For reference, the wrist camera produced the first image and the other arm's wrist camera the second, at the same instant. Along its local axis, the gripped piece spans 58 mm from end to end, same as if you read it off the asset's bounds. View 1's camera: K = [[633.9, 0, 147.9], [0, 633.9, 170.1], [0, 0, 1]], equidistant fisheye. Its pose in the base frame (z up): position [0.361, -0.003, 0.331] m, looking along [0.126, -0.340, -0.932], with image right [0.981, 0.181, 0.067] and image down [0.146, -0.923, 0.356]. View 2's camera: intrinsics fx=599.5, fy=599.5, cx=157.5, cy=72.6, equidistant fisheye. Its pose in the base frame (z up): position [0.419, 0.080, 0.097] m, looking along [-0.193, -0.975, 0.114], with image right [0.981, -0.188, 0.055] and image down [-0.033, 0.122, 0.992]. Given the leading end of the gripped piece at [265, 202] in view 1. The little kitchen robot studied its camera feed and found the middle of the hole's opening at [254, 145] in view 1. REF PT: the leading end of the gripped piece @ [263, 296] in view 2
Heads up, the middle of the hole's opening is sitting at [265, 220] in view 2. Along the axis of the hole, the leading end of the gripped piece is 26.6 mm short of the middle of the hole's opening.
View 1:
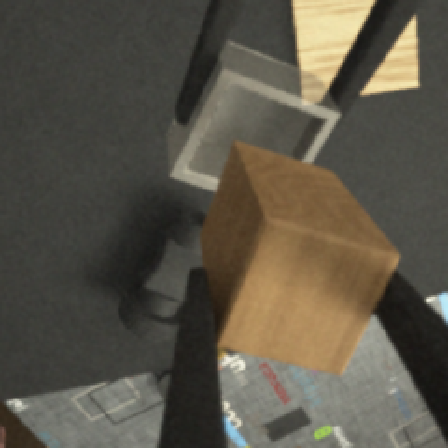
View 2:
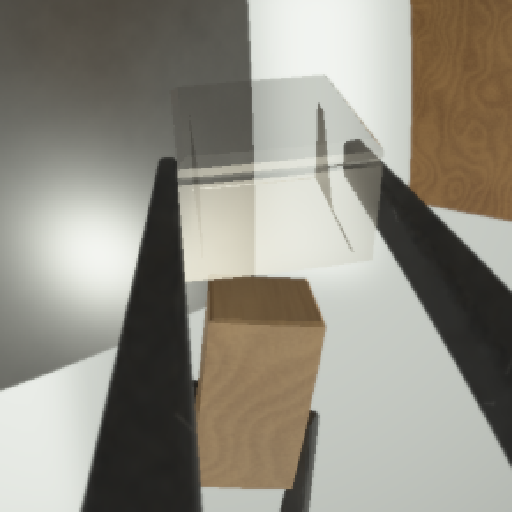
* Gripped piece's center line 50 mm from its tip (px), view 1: [299, 285]
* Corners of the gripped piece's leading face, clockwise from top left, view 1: [235, 143], [327, 172], [292, 258], [203, 233]
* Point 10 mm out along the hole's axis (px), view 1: [259, 163]
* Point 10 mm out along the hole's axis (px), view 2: [265, 253]
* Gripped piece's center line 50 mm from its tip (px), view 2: [242, 440]
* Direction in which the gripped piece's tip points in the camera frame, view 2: [0.06, -0.99, -0.08]
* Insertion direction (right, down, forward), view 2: [-0.08, -0.94, -0.34]
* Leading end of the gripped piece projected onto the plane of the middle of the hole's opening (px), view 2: [264, 214]
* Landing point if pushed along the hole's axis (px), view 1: [251, 152]

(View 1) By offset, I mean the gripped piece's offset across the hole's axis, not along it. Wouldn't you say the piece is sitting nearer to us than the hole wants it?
No

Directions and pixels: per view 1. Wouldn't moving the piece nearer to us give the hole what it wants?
Yes

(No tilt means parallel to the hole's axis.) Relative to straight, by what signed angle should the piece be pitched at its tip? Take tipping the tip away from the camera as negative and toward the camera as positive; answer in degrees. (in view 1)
+17°

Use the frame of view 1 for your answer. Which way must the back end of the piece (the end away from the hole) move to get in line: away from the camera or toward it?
Away from the camera

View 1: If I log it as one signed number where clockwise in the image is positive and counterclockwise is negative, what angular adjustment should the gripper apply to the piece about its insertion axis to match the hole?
5°

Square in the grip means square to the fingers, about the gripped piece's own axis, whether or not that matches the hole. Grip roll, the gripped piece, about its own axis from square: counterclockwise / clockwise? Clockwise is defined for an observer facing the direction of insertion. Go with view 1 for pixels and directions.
Clockwise

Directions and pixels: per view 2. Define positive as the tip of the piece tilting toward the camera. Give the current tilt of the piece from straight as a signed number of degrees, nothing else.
-16

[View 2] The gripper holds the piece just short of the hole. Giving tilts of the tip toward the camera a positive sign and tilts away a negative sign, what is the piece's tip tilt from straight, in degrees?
-16°
